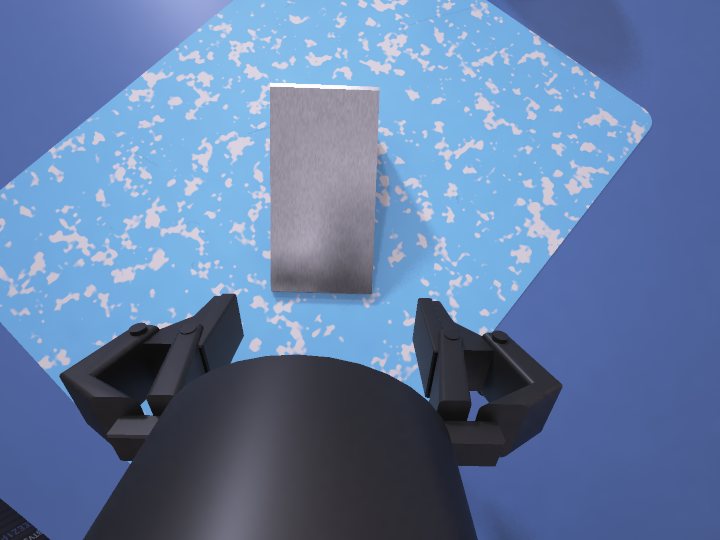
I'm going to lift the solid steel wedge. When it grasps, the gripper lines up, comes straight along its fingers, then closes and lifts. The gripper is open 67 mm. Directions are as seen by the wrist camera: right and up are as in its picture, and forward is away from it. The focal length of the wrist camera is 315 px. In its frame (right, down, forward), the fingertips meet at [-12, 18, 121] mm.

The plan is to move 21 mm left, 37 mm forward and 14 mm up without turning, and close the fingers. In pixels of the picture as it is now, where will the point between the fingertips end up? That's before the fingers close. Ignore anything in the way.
[293, 277]

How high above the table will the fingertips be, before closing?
12 mm

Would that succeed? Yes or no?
No

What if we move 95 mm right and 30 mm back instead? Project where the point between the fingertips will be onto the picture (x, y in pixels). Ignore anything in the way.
[642, 332]

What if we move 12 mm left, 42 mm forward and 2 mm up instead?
[313, 300]

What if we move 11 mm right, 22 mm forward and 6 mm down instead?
[356, 323]
